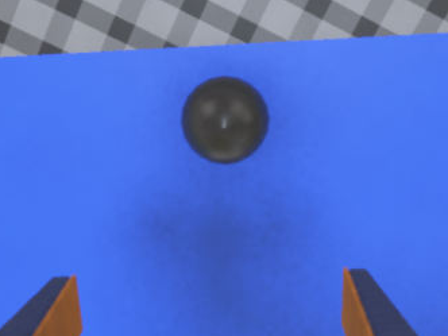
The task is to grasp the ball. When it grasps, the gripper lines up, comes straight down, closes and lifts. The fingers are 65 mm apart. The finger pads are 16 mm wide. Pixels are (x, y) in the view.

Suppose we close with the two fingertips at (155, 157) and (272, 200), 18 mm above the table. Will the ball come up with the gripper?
No.
